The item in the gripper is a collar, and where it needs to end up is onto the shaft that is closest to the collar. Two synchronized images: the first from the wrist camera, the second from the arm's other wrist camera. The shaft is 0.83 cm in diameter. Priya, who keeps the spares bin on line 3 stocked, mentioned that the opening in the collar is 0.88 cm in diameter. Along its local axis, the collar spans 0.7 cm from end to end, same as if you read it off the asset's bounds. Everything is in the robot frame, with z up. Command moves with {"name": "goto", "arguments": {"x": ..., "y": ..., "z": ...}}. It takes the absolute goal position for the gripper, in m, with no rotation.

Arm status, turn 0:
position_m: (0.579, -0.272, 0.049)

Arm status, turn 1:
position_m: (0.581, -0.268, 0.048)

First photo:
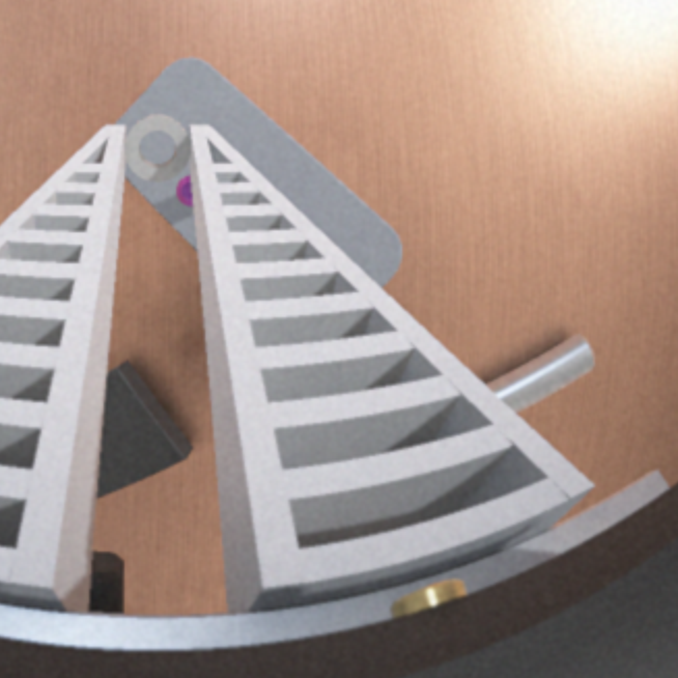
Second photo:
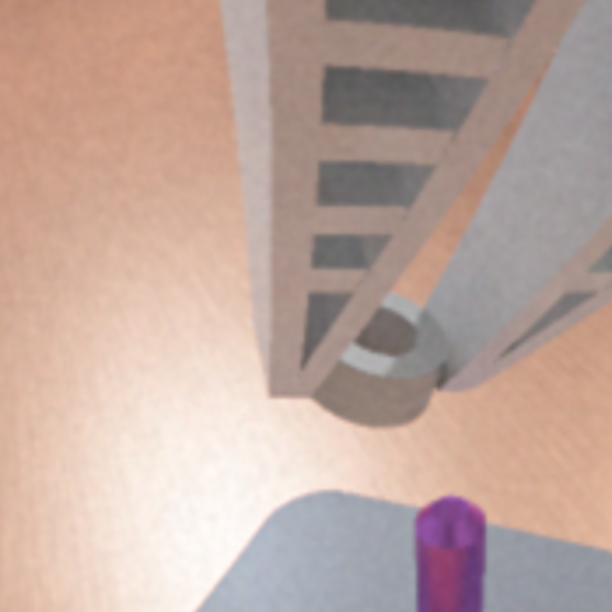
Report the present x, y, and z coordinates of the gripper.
(0.581, -0.268, 0.048)
